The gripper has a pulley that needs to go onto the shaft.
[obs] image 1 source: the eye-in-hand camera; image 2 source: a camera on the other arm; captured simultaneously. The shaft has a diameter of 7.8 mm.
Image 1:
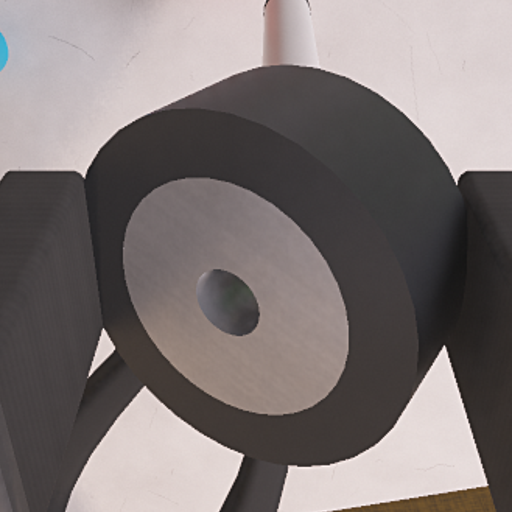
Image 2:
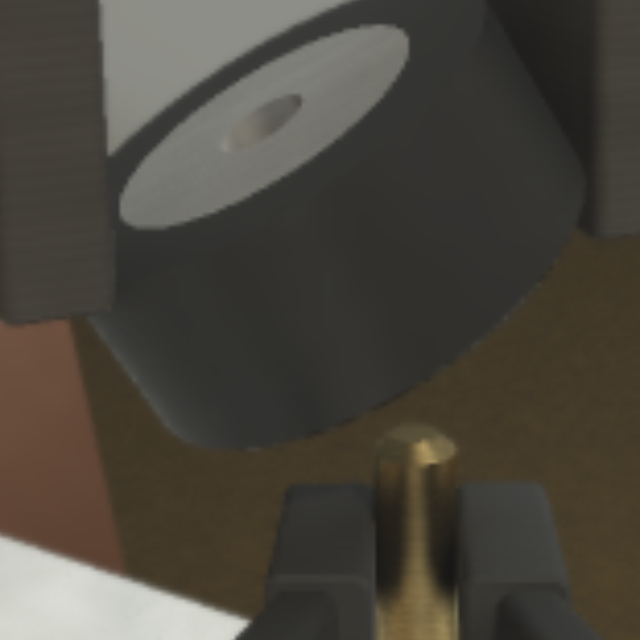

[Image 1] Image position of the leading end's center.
x=306, y=233

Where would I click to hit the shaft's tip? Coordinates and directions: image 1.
x=303, y=245

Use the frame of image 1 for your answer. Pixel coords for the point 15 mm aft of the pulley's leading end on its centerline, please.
x=249, y=283

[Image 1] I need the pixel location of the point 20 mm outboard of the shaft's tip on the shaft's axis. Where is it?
x=308, y=324

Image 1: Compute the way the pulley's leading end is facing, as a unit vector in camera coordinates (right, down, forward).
[0.50, -0.42, 0.76]

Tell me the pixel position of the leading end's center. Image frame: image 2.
x=369, y=287

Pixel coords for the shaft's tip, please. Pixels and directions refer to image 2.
x=414, y=433

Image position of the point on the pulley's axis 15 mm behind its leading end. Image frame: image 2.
x=289, y=165

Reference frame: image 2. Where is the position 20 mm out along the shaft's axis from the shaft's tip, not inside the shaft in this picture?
x=410, y=228

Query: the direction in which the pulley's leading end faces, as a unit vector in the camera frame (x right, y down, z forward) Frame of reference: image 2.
[0.51, 0.80, 0.32]

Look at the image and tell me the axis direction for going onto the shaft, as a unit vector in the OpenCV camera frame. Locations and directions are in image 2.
[0.03, 0.98, 0.22]

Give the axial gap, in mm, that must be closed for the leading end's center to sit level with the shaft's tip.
11.7 mm

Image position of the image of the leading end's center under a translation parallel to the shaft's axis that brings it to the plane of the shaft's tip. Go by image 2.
x=371, y=400

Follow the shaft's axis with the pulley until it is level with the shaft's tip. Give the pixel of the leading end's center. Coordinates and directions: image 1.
x=303, y=193

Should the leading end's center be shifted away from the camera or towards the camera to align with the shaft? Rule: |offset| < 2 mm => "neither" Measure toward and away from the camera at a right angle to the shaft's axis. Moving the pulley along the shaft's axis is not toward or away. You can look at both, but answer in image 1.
away

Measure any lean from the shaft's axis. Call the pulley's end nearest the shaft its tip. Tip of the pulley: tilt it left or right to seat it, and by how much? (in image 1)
Left by 30°

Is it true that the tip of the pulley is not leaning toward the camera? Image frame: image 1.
Yes

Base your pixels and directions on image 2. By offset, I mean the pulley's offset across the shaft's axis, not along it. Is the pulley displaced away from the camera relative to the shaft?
Yes
